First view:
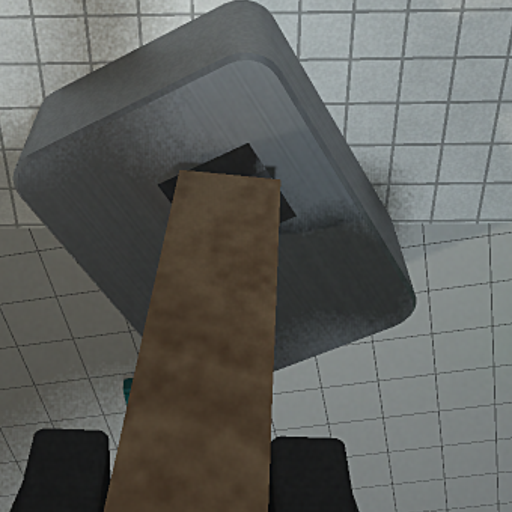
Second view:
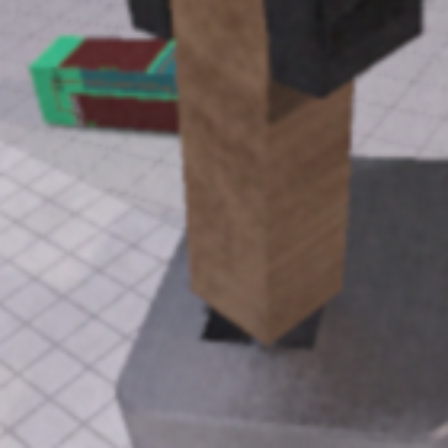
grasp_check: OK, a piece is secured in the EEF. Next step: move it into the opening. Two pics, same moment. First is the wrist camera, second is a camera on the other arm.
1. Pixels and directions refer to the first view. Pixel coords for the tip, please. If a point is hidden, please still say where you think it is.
[227, 209]
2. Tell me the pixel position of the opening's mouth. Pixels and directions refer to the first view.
[227, 200]
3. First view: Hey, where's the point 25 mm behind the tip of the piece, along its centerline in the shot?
[214, 315]
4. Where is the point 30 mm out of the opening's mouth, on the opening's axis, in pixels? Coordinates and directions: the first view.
[229, 321]
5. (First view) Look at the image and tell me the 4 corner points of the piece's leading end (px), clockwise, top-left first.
[185, 170], [275, 179], [268, 245], [183, 236]
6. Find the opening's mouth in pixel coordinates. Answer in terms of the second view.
[268, 305]
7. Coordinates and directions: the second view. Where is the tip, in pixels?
[266, 294]
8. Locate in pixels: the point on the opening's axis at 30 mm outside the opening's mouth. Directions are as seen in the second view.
[247, 167]
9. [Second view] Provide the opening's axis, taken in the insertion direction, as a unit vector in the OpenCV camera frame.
[0.13, 0.81, 0.57]
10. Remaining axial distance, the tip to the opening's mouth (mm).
2.6 mm
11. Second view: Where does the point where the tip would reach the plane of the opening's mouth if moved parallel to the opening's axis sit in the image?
[268, 305]
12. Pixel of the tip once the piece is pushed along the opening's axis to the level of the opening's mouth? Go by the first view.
[227, 200]
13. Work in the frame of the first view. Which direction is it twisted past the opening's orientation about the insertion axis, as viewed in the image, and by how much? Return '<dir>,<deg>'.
clockwise,32
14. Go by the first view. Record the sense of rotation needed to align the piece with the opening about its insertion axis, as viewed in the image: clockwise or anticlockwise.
anticlockwise
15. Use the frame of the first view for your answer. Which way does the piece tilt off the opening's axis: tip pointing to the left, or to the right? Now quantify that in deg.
6° right
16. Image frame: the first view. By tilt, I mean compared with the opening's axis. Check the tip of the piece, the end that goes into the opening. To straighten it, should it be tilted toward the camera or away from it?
Away from it
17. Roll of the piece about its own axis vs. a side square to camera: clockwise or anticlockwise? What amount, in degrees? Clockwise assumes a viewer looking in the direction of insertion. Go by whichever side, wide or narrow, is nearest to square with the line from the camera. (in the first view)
3° anticlockwise
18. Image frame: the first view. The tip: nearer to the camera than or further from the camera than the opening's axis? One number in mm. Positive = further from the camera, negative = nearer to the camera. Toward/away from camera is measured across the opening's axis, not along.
0.0
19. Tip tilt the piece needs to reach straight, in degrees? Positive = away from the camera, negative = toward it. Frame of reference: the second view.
-2°
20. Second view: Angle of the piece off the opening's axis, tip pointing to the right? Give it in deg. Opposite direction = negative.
-6
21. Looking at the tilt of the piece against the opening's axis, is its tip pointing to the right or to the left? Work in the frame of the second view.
left
